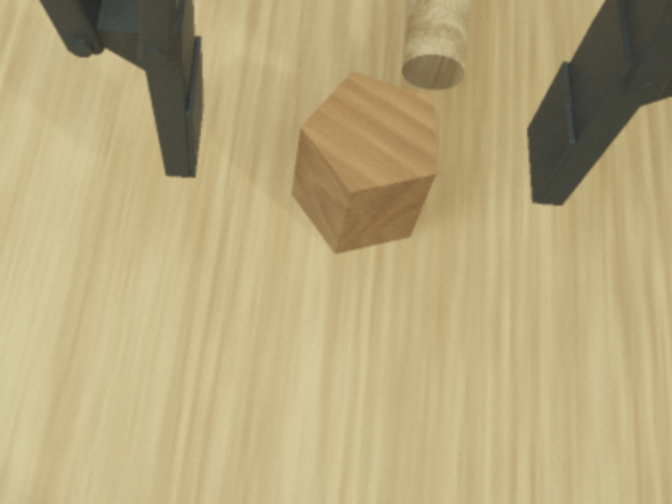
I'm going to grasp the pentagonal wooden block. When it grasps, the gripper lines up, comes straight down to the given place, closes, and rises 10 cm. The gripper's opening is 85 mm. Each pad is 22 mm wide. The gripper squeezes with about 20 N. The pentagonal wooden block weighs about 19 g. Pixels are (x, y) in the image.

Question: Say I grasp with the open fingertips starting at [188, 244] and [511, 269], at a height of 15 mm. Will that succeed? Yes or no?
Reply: No
